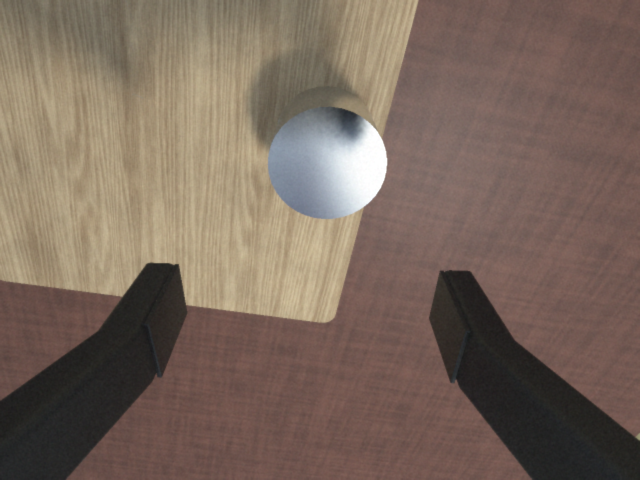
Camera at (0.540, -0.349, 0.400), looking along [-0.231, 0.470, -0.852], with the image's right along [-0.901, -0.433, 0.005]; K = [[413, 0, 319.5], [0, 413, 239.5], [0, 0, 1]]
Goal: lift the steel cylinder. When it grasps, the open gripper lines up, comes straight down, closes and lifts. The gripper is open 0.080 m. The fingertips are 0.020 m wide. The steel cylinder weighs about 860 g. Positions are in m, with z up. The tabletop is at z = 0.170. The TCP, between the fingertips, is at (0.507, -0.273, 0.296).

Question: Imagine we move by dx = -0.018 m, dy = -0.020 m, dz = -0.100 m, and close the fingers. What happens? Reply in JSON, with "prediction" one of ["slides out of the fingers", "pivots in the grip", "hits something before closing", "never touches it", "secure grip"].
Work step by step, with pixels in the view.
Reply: Open fingertips: (282, 149) and (438, 154)
Their height above the table: 0.026 m
Way in: a finger hits the steel cylinder at (279, 181).
Answer: {"prediction": "hits something before closing"}

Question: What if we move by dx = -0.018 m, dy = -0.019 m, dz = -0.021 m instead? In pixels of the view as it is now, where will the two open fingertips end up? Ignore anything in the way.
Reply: (267, 229) and (493, 235)

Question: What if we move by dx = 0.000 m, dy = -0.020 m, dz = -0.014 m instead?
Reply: (212, 218) and (457, 225)

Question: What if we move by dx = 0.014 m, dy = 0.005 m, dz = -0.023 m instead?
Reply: (160, 246) and (380, 252)

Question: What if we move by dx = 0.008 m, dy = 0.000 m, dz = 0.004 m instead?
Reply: (154, 289) and (416, 295)
